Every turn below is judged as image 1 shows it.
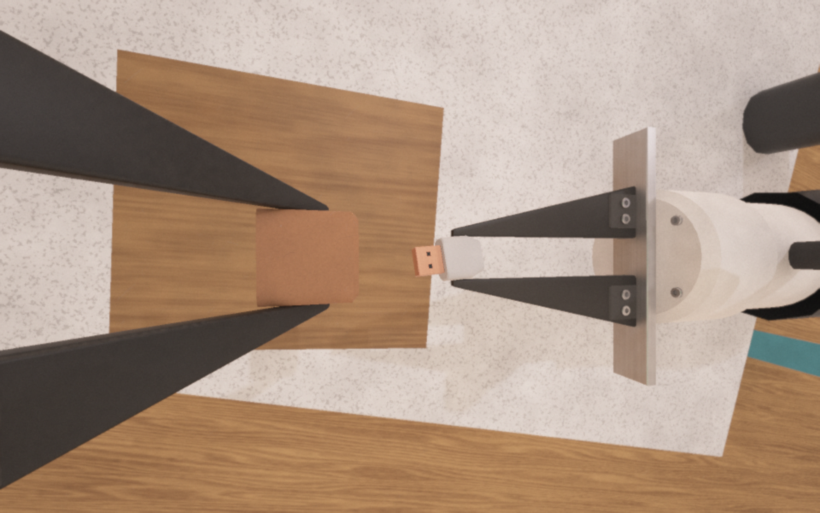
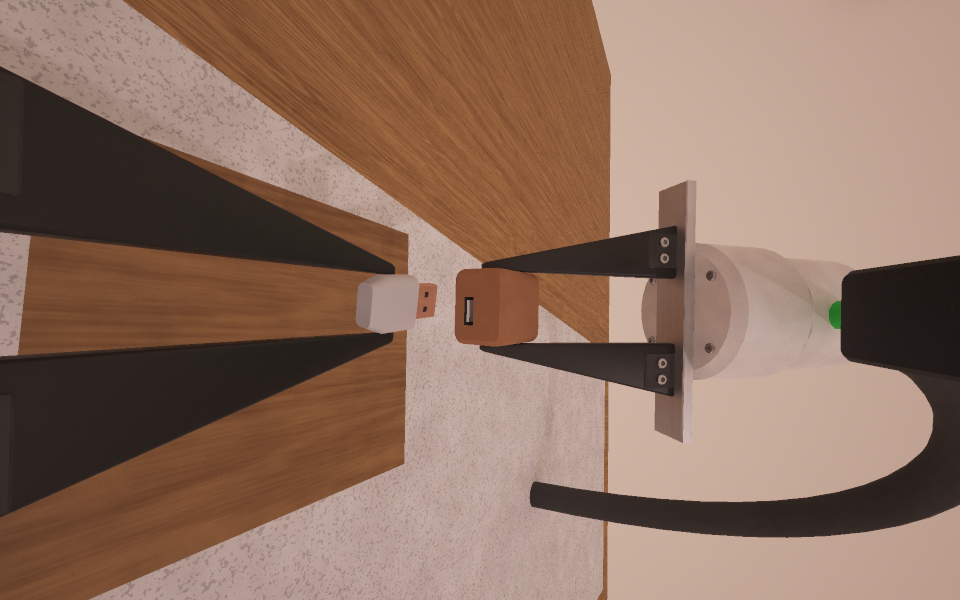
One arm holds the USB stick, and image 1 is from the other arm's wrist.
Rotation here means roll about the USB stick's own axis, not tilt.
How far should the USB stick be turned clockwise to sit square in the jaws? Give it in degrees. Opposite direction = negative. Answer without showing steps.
10.8

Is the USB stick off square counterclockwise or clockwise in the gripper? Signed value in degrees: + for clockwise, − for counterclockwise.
-10.8
